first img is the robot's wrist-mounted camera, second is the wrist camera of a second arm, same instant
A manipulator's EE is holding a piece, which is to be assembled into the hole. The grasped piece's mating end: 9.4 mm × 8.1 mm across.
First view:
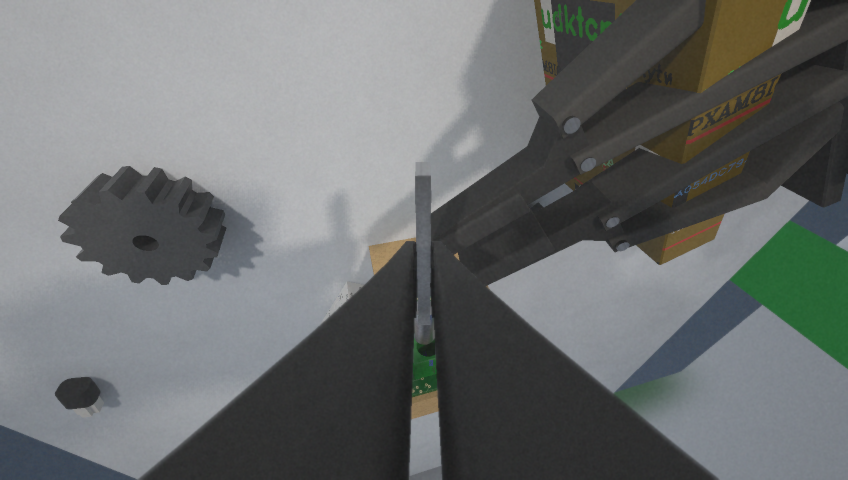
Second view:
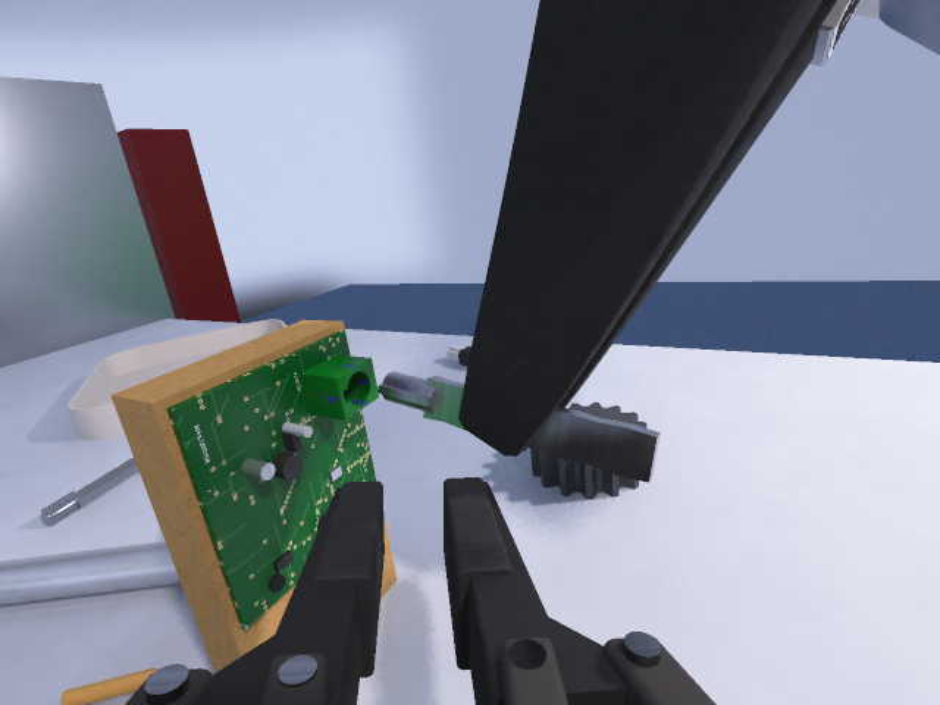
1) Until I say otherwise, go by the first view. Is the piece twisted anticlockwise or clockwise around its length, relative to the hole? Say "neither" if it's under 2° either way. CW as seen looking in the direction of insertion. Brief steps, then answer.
Across its tip, its midline runs from (412, 336) to (435, 336)
Matched to the hole, that would run from (413, 338) to (435, 333)
So it's rolled about 15° clockwise
Answer: clockwise

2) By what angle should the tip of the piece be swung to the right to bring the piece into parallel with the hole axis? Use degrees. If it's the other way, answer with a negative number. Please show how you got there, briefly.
Tip at (424, 336)
50 mm back along its center line: (423, 227)
If it were straight, that would be at (423, 240)
The difference has a component of 0.6 px to the left
At about 3.47 px/mm, that's 0.6 / 3.47 = 0.2 mm
Its rear end leans asin(0.2 / 50) = 0° that way
Answer: 0

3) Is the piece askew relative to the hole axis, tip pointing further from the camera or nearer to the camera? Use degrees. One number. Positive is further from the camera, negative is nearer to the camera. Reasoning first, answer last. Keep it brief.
If it were straight, the piece would be seen about 31° from end-on
It's seen about 38° from end-on
Its rear end leans 38 - 31 = 7° further from the camera, so its tip points nearer to the camera
Answer: -7

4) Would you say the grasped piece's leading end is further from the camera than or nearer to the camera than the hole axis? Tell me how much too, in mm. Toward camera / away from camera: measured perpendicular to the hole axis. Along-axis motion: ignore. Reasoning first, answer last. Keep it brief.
The first view: tip at (424, 336), hole at (428, 345)
The second view: tip at (390, 385), hole at (359, 388)
Let g be the gap along the axis, d the offset away from the first view's camera, and s the offset to the right in the first view
s ≈ -1.5 mm
In the first view it looks 3.4 mm out along the axis: 0.49 g + 0.87 d + 0.01 s = 3.4
In the second view it looks 8.0 mm out along the axis: 0.75 g + 0.14 d - 0.64 s = 8.0
Solving: g = 9.7 mm, d = -1.5 mm
Answer: 1.5 mm nearer
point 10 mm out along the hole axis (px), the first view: (428, 332)
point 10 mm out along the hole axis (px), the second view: (388, 392)
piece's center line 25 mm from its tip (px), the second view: (471, 407)
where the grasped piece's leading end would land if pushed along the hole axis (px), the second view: (363, 382)
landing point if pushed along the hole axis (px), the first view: (424, 348)

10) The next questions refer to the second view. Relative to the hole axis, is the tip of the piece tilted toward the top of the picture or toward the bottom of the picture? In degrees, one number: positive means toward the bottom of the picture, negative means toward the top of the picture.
-7
